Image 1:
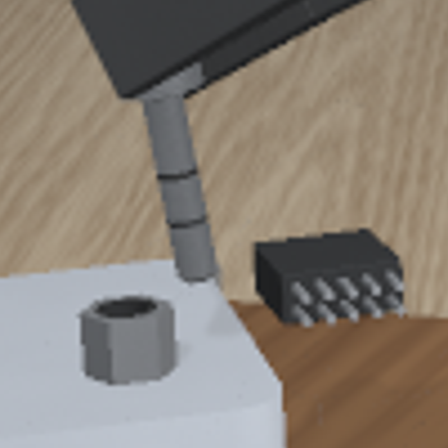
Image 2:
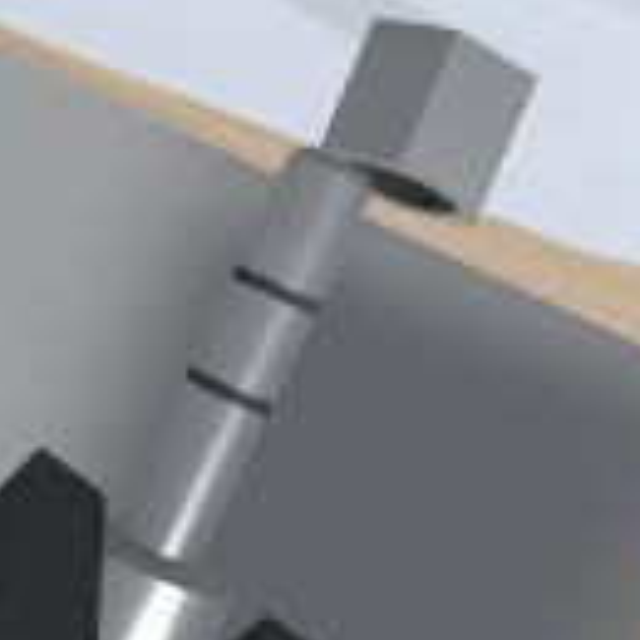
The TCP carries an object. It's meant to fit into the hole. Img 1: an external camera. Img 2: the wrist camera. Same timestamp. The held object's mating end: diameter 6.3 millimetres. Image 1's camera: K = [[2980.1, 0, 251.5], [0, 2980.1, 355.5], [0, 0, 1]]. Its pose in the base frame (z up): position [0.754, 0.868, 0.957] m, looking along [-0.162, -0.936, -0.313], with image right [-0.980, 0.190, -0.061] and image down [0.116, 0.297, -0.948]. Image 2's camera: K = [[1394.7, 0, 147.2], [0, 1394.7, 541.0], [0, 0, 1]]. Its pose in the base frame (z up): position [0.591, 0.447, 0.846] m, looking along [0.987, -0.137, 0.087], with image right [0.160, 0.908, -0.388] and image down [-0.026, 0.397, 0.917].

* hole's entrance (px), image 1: (126, 308)
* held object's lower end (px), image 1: (199, 278)
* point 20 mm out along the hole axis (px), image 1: (116, 180)
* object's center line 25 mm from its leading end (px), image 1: (167, 121)
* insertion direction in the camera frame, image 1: [0.06, 0.95, 0.31]
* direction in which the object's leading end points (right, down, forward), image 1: [0.19, 0.94, 0.28]
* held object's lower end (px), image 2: (337, 159)
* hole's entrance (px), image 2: (398, 188)
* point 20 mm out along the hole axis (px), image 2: (292, 433)
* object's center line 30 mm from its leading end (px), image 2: (152, 554)
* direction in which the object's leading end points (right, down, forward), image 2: [0.41, -0.89, -0.21]
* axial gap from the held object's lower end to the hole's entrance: 2.2 mm
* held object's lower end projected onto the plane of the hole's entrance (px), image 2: (350, 127)
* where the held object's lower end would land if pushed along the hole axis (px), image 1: (200, 292)
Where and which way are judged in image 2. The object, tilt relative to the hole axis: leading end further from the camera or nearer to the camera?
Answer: nearer
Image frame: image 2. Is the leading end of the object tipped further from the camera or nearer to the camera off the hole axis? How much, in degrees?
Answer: nearer, 7 degrees
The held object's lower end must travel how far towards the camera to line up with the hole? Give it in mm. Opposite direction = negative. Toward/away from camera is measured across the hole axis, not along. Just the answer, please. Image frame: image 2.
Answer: -11.6
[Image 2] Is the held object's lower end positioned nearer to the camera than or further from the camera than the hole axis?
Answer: nearer
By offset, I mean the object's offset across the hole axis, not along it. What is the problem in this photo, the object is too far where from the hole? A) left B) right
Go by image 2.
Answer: A
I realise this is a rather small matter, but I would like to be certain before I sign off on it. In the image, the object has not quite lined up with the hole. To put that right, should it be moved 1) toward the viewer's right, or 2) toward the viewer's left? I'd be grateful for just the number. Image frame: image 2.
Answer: 1
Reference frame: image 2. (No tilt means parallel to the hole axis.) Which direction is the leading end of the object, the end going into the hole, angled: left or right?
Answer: right
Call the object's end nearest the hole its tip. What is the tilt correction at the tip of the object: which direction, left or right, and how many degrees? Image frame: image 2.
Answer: Left, 2°
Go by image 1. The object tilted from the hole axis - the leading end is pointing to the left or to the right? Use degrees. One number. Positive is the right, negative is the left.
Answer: 7
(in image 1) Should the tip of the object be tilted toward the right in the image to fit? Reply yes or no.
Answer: no
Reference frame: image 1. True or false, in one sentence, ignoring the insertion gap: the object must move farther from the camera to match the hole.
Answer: False, it must not move farther from the camera.
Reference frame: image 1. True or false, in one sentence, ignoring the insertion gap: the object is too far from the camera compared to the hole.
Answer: True, it is too far from the camera.
